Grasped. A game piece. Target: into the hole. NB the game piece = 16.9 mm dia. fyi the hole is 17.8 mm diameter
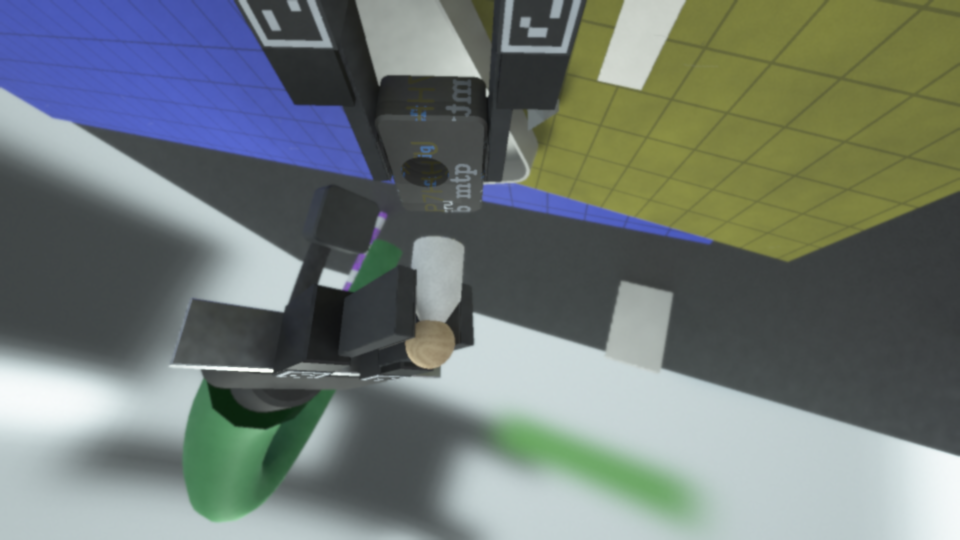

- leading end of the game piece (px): (439,245)
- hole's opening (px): (425,173)
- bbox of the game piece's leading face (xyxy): [415, 235, 462, 253]
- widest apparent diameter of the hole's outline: 48 px
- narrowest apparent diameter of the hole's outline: 30 px
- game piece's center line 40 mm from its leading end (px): (428,367)
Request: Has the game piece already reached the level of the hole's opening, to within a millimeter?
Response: no
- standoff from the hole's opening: 29.6 mm
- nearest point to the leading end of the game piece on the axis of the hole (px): (420,245)
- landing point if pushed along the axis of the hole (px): (442,173)
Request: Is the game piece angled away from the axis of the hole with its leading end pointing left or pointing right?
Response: right
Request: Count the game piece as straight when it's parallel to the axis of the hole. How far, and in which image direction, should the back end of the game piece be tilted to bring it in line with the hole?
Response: 3° to the right
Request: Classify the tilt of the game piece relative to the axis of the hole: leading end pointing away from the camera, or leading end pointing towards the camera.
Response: towards
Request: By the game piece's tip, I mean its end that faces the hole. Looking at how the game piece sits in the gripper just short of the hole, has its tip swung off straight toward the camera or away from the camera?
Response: Its tip has swung 5° toward the camera.
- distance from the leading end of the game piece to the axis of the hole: 6.2 mm
